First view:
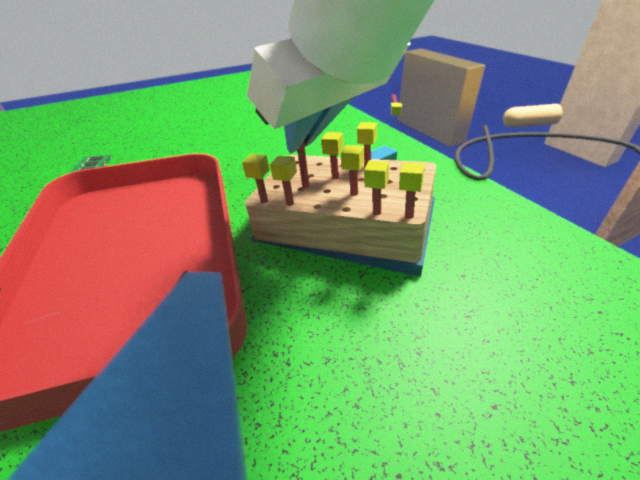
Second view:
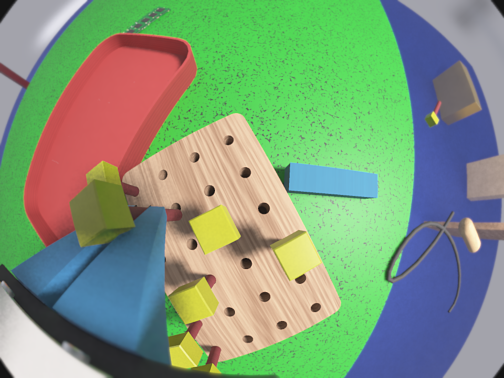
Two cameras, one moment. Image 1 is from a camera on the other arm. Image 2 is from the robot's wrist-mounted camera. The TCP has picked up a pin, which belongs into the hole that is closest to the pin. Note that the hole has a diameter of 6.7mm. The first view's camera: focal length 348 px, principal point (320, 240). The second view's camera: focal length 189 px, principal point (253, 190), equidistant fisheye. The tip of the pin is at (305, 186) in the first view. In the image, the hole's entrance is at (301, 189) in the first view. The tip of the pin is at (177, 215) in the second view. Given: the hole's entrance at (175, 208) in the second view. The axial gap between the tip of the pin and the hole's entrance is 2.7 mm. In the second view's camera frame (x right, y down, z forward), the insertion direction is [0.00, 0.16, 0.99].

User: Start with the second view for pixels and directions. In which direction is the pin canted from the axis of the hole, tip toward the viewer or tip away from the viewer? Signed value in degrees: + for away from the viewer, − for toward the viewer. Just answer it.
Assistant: -1
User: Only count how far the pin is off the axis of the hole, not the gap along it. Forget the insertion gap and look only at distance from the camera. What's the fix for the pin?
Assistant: Move it away from the camera.
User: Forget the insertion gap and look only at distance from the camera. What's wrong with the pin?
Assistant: Too close to the camera.
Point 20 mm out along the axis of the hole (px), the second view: (159, 205)
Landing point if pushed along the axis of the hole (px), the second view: (179, 215)
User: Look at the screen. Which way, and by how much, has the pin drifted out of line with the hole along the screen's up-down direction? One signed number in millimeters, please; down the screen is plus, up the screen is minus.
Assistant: +3.6 mm
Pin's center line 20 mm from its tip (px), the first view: (303, 164)
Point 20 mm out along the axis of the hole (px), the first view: (297, 167)
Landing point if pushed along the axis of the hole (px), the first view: (306, 189)
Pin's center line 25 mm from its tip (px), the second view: (155, 215)
